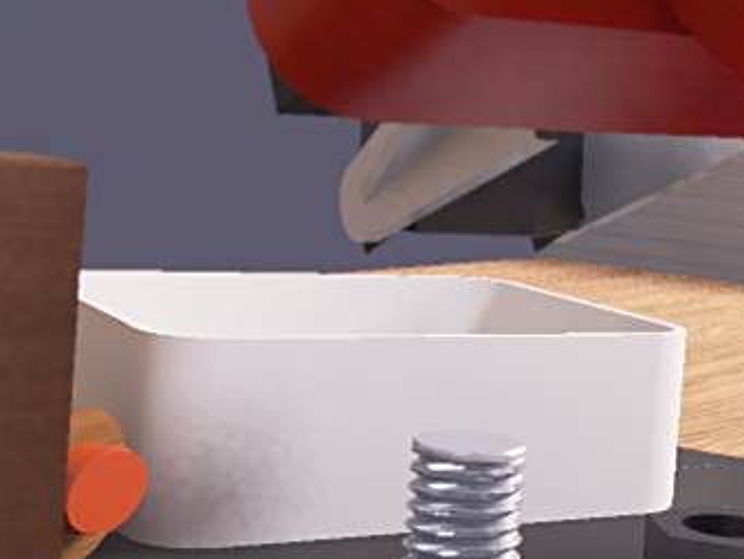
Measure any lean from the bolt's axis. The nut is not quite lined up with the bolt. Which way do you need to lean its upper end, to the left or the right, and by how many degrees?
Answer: To the right, 2°
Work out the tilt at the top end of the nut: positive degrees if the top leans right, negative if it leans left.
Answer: -2°
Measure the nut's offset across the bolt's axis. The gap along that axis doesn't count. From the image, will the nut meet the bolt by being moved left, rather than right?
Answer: No
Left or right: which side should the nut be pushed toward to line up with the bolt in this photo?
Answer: right
